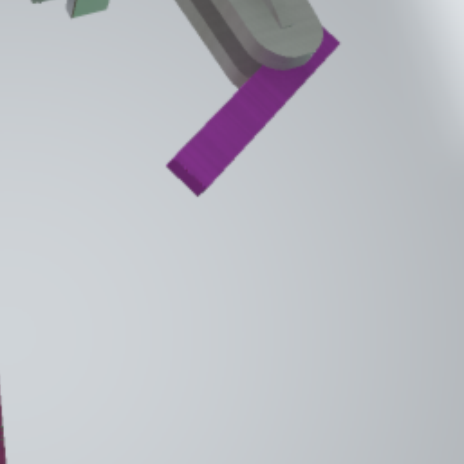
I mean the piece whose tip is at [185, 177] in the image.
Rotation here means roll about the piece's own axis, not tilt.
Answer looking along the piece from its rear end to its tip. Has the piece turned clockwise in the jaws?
No

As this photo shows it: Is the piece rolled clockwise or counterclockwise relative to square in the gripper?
Clockwise

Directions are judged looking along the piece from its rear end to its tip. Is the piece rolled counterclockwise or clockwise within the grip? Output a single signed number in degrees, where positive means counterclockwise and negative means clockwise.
8

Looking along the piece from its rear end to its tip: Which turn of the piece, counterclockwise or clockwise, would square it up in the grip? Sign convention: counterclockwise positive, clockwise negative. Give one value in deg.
-8
